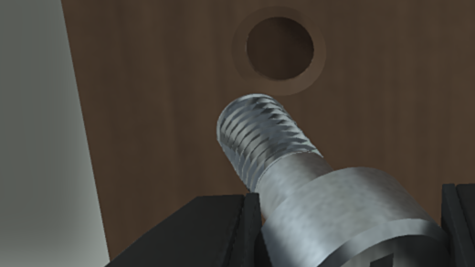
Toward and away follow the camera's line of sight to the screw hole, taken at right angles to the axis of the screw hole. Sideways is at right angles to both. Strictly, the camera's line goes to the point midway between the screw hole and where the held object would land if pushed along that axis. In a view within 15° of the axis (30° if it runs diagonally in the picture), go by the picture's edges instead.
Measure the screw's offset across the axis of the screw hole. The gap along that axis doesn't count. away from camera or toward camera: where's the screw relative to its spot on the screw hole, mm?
away from camera, 6 mm
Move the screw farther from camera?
No
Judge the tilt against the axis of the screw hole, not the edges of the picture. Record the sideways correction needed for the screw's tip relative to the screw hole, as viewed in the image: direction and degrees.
Right, 28°
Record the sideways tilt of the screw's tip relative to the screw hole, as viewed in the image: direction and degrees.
Left, 28°
